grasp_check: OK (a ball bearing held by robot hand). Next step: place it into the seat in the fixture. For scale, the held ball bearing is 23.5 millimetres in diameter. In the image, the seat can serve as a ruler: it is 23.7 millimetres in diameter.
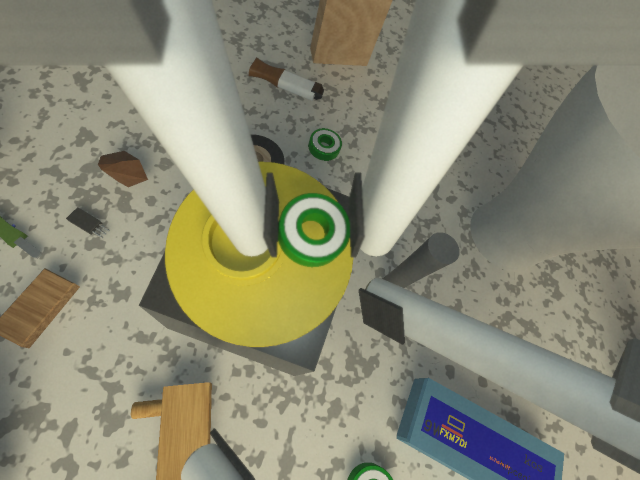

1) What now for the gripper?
Swing the ball bearing's tail end 5 degrees left and 7 degrees down in the image, pivoting on its leading end. Shift the ball bearing 24 mm left and 1 mm down in the image. Then guide it straight in.
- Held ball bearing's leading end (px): (311, 233)
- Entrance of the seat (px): (242, 237)
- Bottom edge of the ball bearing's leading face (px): (312, 267)
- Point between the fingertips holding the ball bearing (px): (313, 228)
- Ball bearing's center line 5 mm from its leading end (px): (314, 228)
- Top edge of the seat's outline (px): (244, 205)
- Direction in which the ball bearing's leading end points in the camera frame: [-0.19, 0.32, 0.93]
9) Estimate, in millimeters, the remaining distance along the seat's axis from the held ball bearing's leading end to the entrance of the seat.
Can't tell exactly from nearly end-on: about 2 to 16 mm. A look from the side would settle it.
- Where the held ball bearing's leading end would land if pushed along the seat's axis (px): (309, 237)
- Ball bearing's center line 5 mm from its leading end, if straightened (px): (313, 230)
